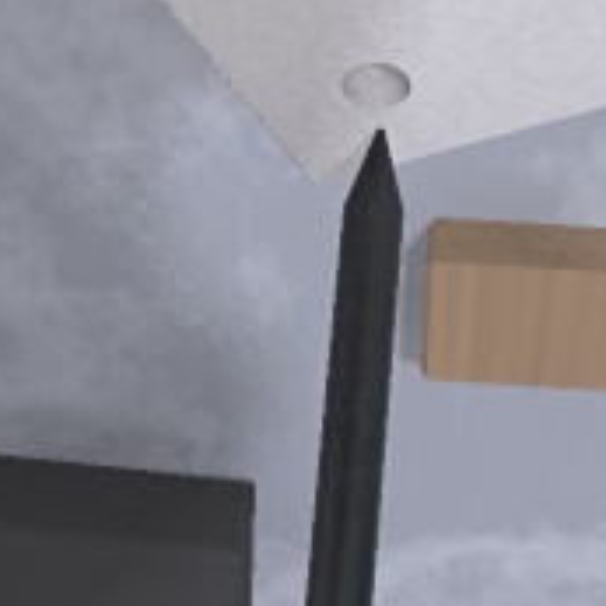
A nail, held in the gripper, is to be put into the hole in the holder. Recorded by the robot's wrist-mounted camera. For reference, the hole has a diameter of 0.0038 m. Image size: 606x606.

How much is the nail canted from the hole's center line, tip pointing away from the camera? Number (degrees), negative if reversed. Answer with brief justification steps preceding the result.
Tip at [380, 130]
20 mm back along its center line: [351, 464]
If it were straight, that would be at [377, 447]
The difference has a component of 21.3 px farther from the camera
At about 8.58 px/mm, that's 21.3 / 8.58 = 2.5 mm
Its rear end leans asin(2.5 / 20) = 7° that way, so its tip points closer to the camera
Final answer: -7

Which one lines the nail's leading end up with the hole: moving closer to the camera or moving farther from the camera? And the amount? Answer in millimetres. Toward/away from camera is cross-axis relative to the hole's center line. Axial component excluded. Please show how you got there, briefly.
Tip at [380, 130], hole at [376, 86]
Gap along the axis ≈ 0.2 mm
Pushed straight in, it lands at [380, 127]
Its miss has a component of 41.4 px farther from the camera
Scale that way ≈ 11.88 px/mm
Offset = 41.4 / 11.88 = 3.5 mm
Final answer: closer, 3.5 mm

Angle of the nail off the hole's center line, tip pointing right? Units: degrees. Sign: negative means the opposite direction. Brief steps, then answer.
Tip at [380, 130]
20 mm back along its center line: [351, 464]
If it were straight, that would be at [377, 447]
The difference has a component of 26.8 px left
At about 19.58 px/mm, that's 26.8 / 19.58 = 1.4 mm
Its rear end leans asin(1.4 / 20) = 4° that way, so its tip points right
Final answer: 4

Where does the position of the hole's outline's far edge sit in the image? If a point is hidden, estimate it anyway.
[376, 109]

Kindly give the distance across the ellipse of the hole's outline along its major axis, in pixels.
69 px

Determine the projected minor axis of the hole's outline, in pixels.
46 px

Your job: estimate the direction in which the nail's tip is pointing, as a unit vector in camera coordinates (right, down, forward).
[0.06, -0.94, 0.32]
